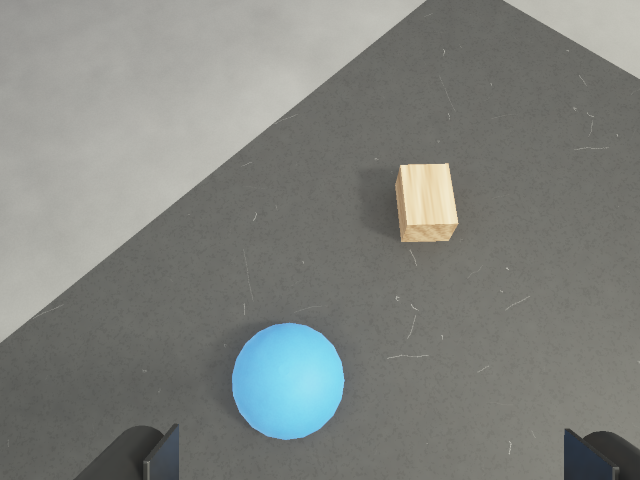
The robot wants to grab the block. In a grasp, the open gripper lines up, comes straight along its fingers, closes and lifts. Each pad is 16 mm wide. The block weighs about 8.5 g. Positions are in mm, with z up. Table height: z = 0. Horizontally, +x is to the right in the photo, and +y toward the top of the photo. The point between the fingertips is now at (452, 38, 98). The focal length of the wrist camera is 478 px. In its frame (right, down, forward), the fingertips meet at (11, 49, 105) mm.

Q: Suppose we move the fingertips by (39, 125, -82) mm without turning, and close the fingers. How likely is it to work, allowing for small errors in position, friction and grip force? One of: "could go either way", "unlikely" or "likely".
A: likely

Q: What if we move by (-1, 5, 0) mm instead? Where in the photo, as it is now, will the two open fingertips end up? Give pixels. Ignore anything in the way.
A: (176, 436) and (552, 440)

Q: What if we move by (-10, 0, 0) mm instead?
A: (133, 460) and (516, 465)

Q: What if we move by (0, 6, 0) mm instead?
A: (182, 433) and (558, 437)
